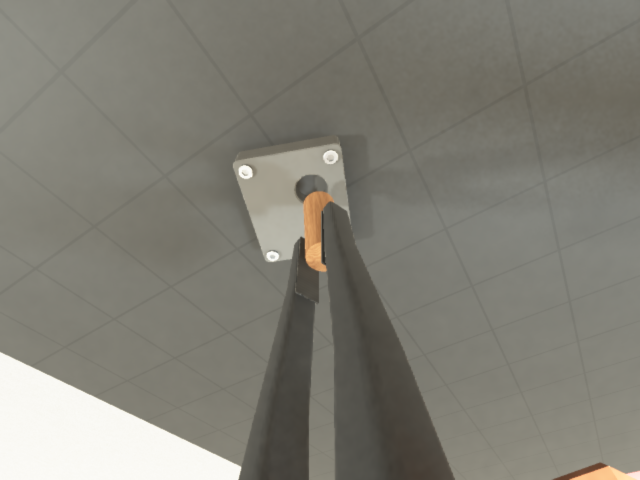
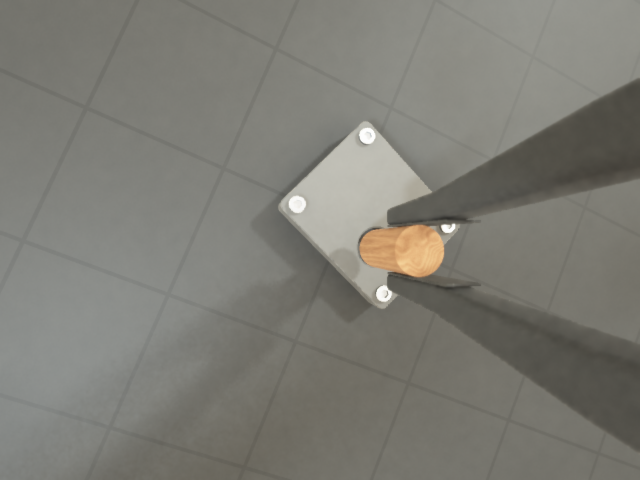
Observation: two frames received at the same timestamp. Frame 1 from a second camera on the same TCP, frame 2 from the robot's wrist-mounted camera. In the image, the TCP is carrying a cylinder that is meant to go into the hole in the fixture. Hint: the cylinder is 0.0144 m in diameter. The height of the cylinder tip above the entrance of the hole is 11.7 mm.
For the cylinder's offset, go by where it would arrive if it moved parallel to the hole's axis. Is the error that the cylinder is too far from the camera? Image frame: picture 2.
No
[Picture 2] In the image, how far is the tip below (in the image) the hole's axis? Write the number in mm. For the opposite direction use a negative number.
+0.4
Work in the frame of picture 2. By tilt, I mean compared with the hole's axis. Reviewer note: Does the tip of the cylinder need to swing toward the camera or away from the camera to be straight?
The tip needs to swing 2° toward the camera.
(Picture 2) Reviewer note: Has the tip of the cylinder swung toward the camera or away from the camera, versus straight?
The tip has swung 2° away from the camera.
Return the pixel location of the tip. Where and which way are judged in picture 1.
(318, 205)
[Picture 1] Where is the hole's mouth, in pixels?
(311, 190)
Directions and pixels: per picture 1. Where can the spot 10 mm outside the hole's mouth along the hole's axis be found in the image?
(312, 199)
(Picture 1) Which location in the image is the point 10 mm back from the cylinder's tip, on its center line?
(320, 216)
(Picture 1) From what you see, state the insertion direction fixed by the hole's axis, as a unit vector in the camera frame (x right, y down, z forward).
[-0.04, -0.58, 0.82]
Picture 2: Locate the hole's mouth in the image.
(376, 247)
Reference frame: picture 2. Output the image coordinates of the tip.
(378, 248)
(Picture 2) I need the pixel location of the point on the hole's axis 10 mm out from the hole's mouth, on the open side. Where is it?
(385, 247)
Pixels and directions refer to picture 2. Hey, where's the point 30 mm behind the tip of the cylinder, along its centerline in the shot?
(408, 250)
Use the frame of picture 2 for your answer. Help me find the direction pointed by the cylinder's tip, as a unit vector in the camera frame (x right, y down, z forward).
[-0.15, 0.01, 0.99]
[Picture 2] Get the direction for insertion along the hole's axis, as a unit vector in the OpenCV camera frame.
[-0.19, 0.00, 0.98]
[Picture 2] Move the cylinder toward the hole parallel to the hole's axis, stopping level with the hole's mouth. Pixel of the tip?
(368, 247)
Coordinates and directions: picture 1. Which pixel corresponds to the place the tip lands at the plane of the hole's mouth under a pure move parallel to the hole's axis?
(318, 193)
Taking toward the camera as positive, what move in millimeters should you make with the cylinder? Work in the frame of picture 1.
2.0 mm
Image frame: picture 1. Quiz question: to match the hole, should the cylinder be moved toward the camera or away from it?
Toward it
